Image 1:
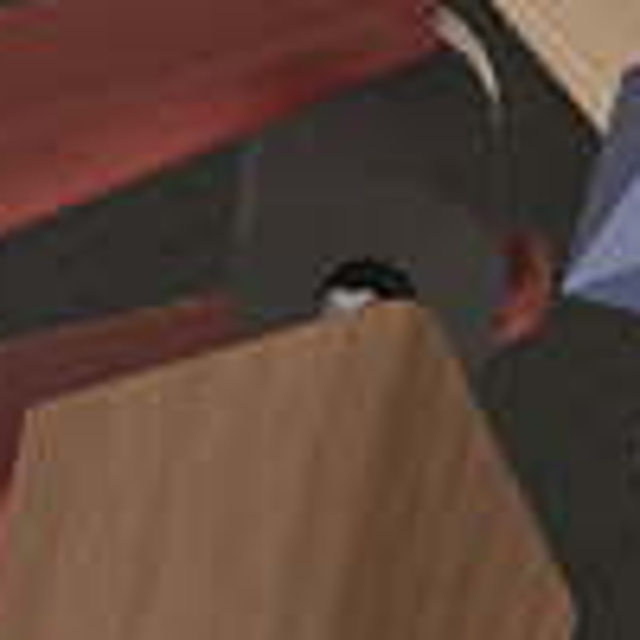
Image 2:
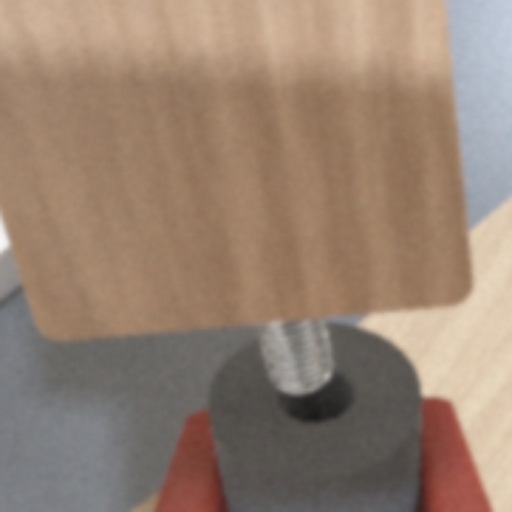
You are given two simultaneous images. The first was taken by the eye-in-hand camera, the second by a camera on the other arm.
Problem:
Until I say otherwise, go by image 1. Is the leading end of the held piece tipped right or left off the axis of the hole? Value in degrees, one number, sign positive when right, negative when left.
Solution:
7
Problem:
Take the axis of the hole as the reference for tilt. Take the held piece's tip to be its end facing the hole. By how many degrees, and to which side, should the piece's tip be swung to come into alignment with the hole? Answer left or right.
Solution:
7 degrees, left
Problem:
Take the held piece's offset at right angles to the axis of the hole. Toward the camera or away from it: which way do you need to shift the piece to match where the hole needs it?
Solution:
Away
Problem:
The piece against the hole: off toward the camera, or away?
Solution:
toward the camera
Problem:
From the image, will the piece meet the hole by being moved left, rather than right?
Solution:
No
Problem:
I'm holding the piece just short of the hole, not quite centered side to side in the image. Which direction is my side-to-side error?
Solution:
Leftward.
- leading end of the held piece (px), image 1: (356, 321)
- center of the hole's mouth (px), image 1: (368, 302)
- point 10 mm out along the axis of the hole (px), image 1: (366, 384)
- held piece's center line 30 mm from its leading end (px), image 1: (290, 602)
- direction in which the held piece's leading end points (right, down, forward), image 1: [0.10, -0.72, 0.69]
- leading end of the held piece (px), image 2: (301, 369)
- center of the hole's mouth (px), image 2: (316, 393)
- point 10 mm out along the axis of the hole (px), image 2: (309, 318)
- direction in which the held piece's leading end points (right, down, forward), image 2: [0.00, 0.65, 0.76]
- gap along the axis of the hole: 3.8 mm
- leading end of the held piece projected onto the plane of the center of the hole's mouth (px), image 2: (303, 396)
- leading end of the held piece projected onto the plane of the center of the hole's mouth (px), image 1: (357, 291)
